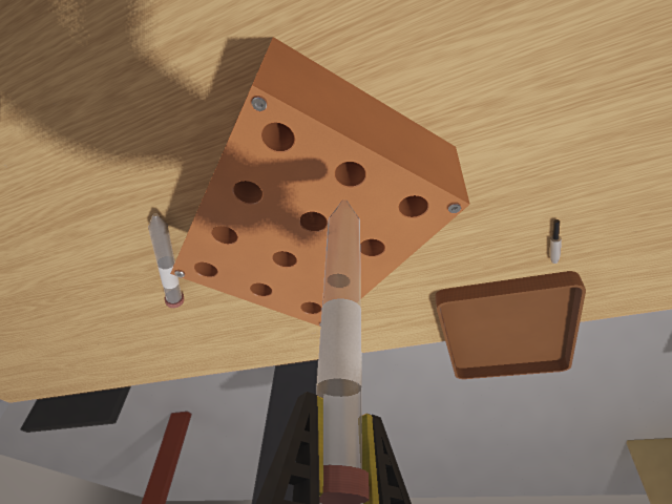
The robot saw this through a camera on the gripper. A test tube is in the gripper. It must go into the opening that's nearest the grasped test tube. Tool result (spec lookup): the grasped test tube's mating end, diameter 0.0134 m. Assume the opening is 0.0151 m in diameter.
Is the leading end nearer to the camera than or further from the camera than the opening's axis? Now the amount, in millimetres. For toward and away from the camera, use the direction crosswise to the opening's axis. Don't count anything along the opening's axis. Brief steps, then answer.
Leading end at (344, 202), opening at (350, 174)
Gap along the axis ≈ 25.2 mm
Pushed straight in, it lands at (347, 167)
Its miss has a component of 7.2 px nearer to the camera
Scale that way ≈ 1.68 px/mm
Offset = 7.2 / 1.68 = 4.3 mm
So: nearer, 4.3 mm

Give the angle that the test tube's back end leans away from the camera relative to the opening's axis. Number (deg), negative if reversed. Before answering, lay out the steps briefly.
If it were straight, the test tube would be seen about 42° from end-on
It's seen about 42° from end-on
Its back end leans 42 - 42 = 0°
So: 0

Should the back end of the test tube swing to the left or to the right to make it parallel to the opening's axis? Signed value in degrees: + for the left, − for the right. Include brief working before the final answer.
Leading end at (344, 202)
50 mm back along its center line: (341, 298)
If it were straight, that would be at (338, 297)
The difference has a component of 3.7 px to the right
At about 2.84 px/mm, that's 3.7 / 2.84 = 1.3 mm
Its back end leans asin(1.3 / 50) = 1° that way, so its leading end points to the left
So: 1

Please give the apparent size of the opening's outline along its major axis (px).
31 px

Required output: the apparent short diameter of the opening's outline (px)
25 px

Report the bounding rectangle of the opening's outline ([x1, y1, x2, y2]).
[334, 162, 365, 186]

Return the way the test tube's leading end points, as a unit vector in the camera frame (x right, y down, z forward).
[0.04, -0.75, 0.66]

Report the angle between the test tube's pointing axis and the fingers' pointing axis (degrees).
5°

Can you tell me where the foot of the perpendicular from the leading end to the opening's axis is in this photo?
(348, 210)
